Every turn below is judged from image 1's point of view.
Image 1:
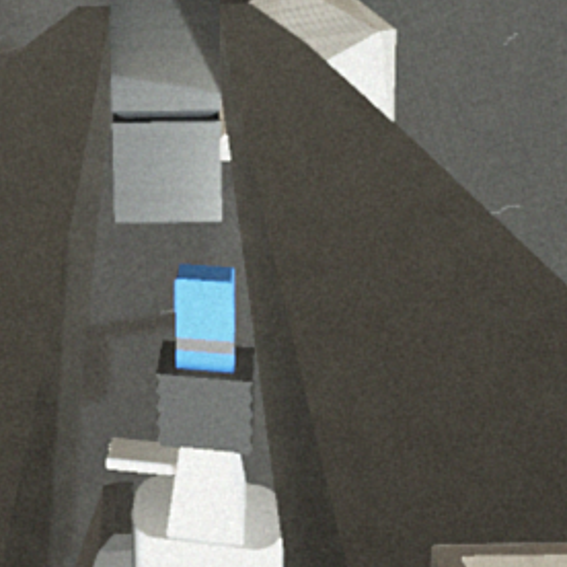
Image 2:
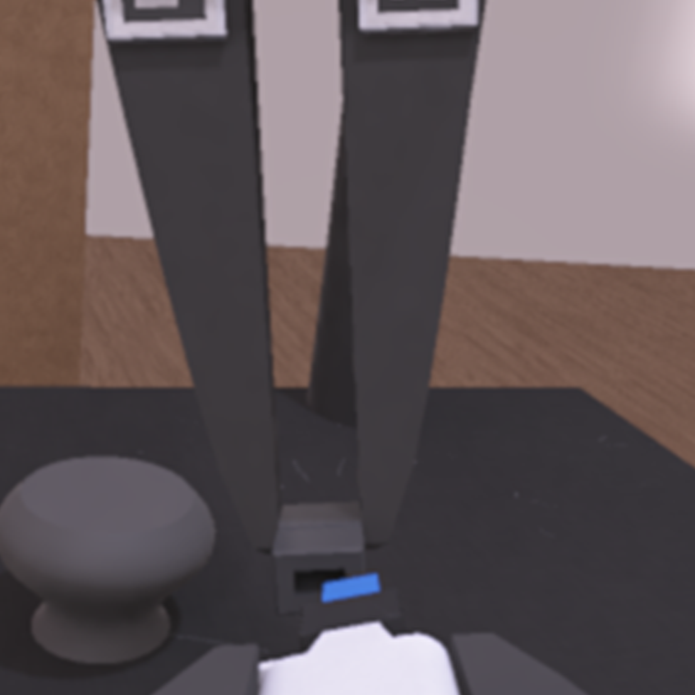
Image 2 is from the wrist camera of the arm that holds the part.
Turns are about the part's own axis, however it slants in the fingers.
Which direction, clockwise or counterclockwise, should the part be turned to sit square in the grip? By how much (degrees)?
Counterclockwise, 8 degrees
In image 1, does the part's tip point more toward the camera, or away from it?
Toward
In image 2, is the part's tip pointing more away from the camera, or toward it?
Away
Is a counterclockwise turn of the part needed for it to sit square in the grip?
Yes
